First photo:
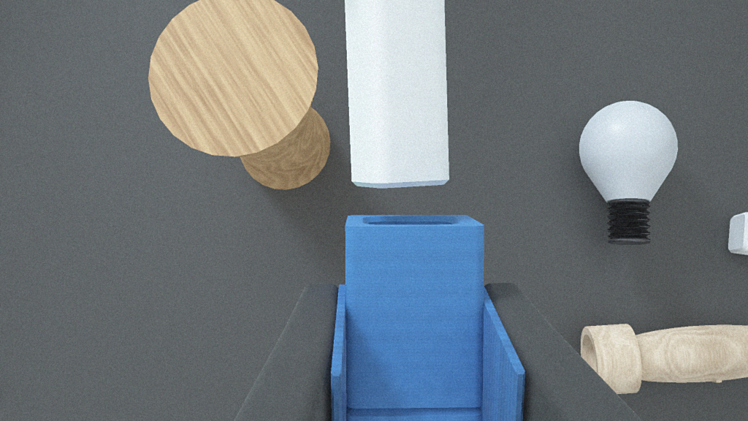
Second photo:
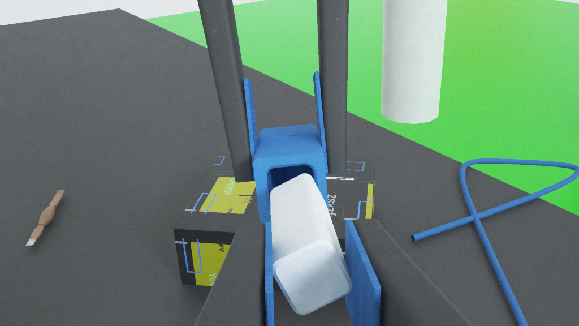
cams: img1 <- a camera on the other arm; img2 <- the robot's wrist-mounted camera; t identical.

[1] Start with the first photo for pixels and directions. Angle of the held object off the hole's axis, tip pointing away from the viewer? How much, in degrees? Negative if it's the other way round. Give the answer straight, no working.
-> 1

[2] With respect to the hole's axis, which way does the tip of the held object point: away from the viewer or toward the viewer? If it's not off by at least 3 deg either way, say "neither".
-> neither

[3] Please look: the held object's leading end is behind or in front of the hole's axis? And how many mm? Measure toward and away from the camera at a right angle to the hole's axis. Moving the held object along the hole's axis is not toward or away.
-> behind, 1.6 mm

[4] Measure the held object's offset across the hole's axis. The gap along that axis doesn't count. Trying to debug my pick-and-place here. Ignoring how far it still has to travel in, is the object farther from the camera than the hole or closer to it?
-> Farther

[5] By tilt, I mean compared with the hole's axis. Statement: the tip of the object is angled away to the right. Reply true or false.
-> true

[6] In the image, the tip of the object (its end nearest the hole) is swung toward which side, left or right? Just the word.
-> right

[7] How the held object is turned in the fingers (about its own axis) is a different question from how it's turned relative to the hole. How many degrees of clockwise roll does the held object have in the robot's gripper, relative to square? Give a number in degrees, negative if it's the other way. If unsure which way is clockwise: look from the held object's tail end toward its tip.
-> -27

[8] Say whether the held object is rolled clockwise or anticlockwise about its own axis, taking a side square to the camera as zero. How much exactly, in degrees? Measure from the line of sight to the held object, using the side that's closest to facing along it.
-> anticlockwise, 25 deg

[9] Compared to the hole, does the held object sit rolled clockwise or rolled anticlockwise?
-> anticlockwise

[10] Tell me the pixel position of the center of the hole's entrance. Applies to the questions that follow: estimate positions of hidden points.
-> (410, 220)

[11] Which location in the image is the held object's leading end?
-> (399, 185)

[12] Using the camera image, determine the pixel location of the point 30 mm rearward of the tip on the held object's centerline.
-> (394, 31)

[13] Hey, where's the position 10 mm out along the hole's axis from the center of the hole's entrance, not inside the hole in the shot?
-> (410, 169)

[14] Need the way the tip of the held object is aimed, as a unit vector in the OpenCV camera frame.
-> [0.04, 1.00, 0.09]

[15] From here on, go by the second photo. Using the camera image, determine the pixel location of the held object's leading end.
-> (298, 199)

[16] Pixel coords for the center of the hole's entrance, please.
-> (291, 189)

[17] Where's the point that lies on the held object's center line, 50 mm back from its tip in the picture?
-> (308, 256)

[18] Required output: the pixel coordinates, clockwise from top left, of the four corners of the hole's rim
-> (265, 169), (313, 164), (317, 209), (270, 214)

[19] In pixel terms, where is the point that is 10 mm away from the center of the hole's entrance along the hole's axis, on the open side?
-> (291, 198)

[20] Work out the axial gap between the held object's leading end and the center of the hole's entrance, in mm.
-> 6.8 mm

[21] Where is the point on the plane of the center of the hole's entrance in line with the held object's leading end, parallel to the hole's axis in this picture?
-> (297, 194)

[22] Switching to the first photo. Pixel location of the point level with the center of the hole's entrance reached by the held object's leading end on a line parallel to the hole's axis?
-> (399, 219)

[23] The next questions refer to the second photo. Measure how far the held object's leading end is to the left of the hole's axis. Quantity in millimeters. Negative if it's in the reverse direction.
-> -2.2

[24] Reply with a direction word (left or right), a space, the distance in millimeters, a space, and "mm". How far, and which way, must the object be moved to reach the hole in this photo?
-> left 2.2 mm
